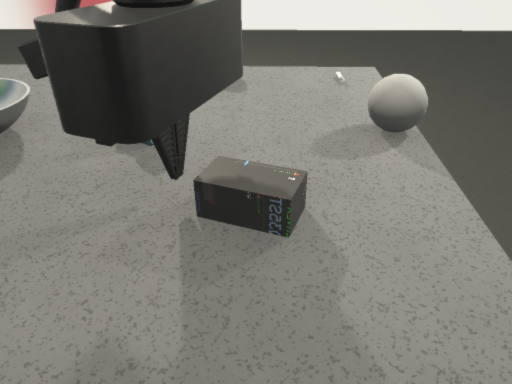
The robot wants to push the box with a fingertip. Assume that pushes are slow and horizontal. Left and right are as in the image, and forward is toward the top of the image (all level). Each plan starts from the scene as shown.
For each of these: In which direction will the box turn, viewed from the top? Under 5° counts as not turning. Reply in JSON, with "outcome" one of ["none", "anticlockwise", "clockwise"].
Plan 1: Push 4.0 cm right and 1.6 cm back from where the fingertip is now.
{"outcome": "none"}
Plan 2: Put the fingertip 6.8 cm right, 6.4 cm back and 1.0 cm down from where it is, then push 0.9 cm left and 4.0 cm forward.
{"outcome": "anticlockwise"}
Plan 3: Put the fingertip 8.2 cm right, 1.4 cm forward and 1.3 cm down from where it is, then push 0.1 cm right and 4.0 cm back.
{"outcome": "clockwise"}
